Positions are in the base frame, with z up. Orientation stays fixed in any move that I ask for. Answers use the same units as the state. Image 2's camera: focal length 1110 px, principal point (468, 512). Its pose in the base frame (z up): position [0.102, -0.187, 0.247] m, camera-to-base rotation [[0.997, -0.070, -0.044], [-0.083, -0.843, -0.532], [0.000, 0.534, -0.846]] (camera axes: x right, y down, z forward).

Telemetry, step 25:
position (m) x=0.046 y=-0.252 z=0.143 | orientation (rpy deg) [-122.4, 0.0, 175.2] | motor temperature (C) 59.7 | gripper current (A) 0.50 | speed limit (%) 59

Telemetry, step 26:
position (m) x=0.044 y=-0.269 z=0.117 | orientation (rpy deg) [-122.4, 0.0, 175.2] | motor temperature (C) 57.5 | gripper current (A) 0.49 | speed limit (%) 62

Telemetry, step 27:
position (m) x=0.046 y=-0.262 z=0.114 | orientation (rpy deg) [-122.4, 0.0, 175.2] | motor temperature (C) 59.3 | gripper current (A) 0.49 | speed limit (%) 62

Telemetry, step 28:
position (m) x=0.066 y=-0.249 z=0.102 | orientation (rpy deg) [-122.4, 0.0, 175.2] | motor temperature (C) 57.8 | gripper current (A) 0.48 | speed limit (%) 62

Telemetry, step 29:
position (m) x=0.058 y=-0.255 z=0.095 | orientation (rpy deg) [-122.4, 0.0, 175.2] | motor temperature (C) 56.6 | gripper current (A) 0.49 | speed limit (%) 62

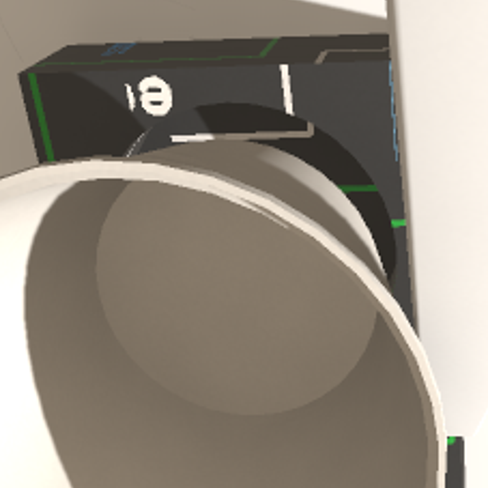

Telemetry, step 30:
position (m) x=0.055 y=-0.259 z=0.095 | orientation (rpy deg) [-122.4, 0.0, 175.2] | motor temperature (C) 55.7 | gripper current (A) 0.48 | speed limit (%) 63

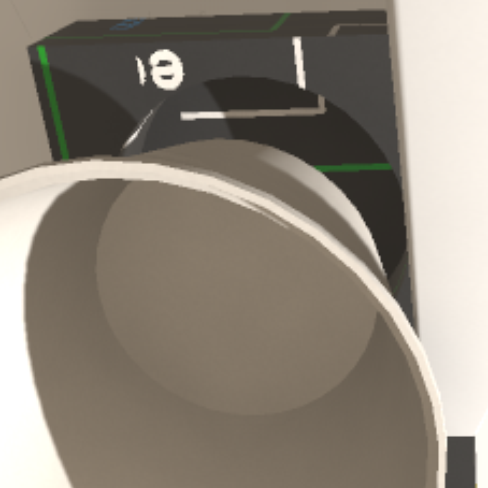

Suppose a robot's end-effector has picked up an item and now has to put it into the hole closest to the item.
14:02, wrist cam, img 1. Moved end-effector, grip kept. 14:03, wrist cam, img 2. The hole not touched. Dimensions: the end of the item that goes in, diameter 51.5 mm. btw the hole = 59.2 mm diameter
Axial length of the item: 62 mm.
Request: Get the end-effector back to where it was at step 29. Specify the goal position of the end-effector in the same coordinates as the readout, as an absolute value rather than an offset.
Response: x=0.058 y=-0.255 z=0.095
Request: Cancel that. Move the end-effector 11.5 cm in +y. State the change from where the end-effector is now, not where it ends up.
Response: x=0.000 y=0.115 z=0.000
